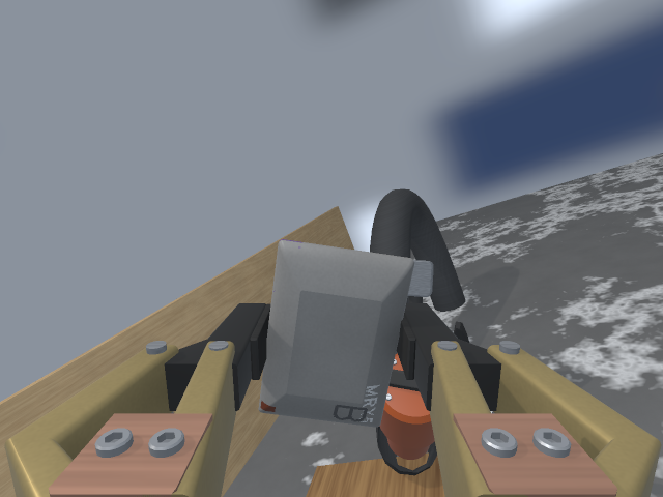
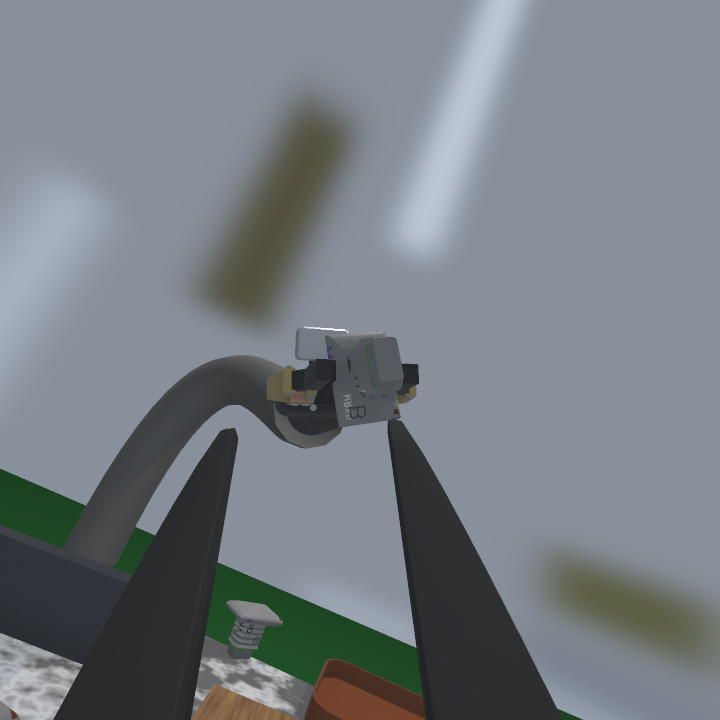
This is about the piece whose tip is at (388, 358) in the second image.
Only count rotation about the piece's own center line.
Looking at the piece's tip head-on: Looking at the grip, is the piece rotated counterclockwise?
Yes
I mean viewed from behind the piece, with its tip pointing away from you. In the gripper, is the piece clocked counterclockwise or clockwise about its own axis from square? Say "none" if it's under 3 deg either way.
Clockwise
